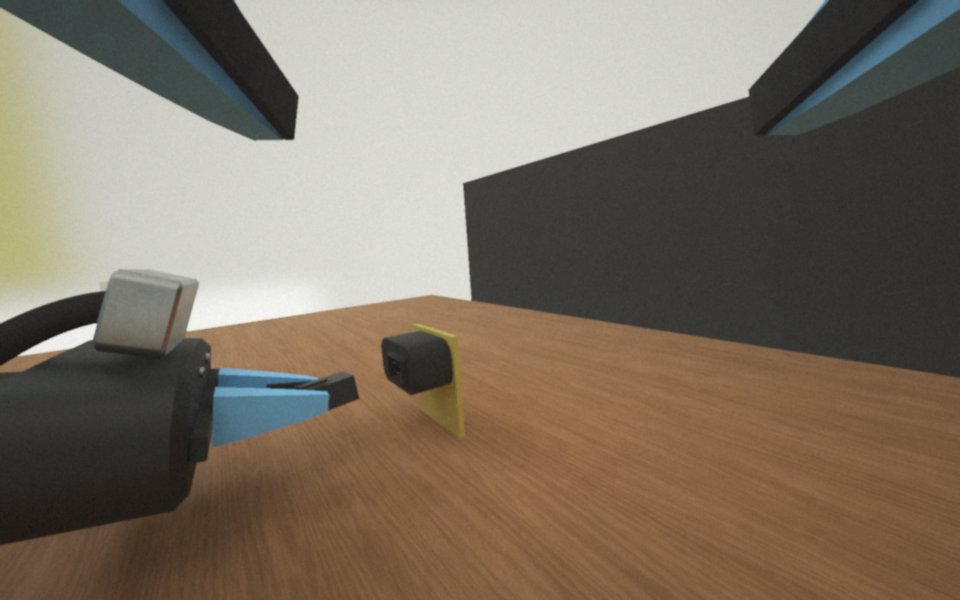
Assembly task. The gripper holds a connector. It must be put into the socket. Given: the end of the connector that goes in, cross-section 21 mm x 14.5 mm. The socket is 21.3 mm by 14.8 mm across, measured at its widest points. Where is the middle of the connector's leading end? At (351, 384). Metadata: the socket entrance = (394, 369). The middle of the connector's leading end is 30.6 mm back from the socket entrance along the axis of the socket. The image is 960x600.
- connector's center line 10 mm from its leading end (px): (334, 390)
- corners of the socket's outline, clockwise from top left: (387, 355), (399, 362), (402, 384), (389, 376)
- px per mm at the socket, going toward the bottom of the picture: 1.5
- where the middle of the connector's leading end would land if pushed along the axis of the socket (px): (398, 372)

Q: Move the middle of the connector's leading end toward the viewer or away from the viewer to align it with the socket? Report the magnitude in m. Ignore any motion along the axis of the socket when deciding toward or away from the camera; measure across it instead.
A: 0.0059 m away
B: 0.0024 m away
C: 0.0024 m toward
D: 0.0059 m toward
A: A

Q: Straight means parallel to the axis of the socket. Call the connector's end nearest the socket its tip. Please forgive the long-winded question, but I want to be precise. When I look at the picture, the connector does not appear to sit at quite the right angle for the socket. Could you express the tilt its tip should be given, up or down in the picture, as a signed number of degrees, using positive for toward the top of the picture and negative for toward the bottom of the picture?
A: -5°

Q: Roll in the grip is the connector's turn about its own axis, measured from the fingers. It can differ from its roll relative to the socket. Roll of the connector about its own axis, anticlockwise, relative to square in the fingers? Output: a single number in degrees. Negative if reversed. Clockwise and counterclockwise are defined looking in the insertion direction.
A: 4

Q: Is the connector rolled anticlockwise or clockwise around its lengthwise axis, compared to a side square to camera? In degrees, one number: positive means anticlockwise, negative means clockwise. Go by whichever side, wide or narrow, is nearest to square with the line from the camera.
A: -15

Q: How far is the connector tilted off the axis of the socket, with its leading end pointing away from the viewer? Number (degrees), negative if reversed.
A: 0

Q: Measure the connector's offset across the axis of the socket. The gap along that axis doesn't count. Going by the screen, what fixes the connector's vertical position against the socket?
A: Bring it higher

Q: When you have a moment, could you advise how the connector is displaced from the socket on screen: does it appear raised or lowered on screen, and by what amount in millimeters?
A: Lowered, 2.2 mm
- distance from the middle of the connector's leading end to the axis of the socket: 0.0063 m
